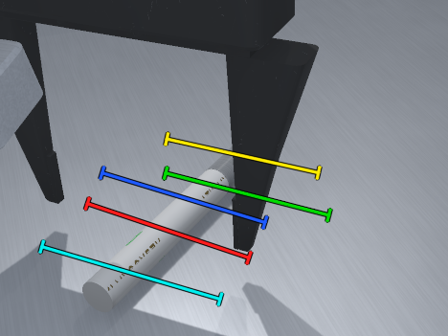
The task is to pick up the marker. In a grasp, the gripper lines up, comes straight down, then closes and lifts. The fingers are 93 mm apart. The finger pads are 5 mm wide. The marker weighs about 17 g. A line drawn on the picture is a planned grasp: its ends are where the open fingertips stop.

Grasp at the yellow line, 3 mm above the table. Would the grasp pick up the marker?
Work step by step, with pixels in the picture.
Open fingertips: (166, 138) and (318, 172)
Way in: clear.
The fingers overlap it by 13 mm from their tips.
Width at the pads: 15 mm
Once gripped, the pads press on it head-on.
Weight: about 17 g
Center of mass: (185, 212), 66 mm horizontally from the middle of where it's gripped
The pads can hold that.
Answer: Yes
